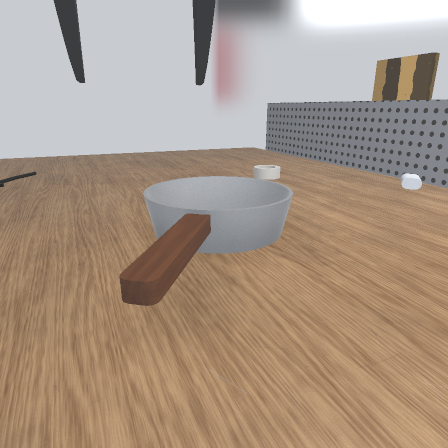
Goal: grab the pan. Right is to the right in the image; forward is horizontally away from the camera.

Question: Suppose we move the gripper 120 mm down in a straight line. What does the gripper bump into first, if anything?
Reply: Nothing
